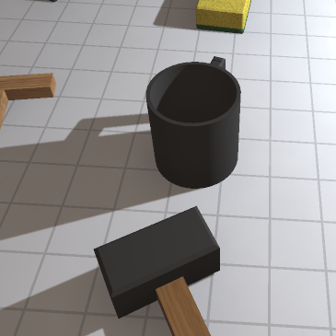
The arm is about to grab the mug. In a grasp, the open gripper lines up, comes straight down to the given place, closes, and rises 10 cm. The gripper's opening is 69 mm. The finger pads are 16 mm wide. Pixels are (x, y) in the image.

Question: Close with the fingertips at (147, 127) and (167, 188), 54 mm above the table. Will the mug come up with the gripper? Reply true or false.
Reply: false
